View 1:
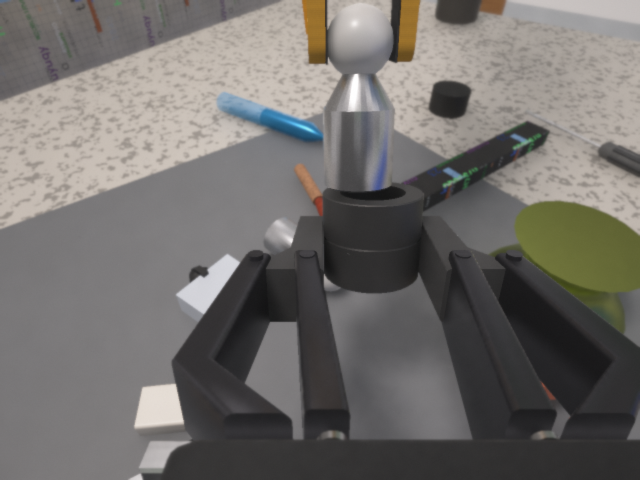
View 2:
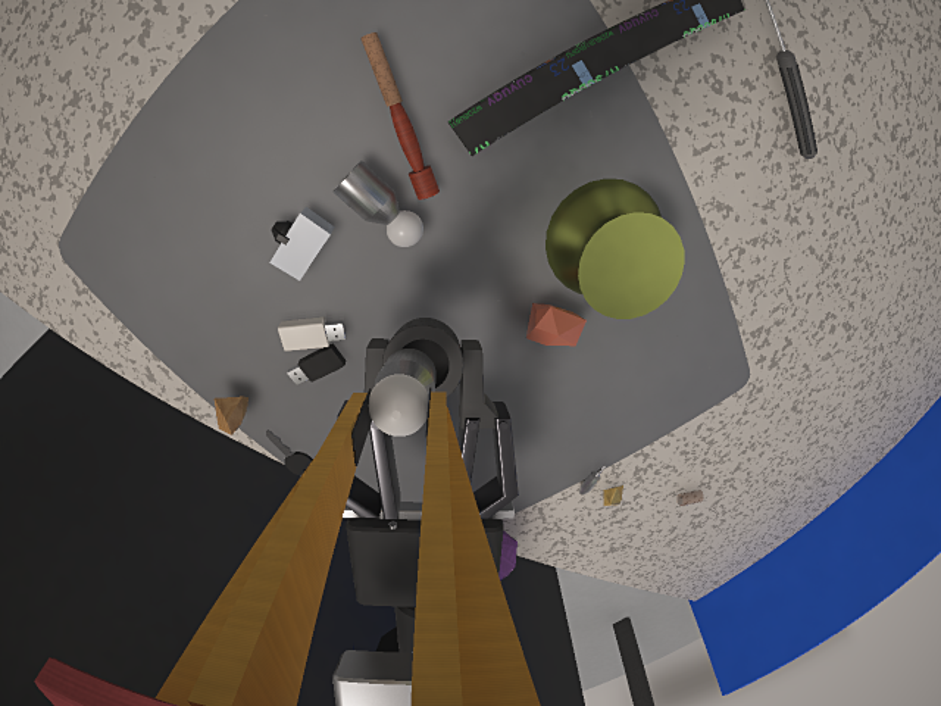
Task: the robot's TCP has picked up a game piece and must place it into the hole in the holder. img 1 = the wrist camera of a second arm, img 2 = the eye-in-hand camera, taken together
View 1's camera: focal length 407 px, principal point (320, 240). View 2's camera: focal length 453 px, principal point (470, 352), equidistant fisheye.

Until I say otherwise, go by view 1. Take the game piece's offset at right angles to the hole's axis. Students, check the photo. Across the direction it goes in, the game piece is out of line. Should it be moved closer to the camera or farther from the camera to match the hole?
Farther
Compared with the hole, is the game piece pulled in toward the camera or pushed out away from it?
Pulled in
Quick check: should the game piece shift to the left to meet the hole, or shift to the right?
It should shift to the right.
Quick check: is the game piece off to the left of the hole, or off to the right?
It's off to the left.
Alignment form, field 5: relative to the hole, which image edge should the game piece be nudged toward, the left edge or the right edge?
Right edge
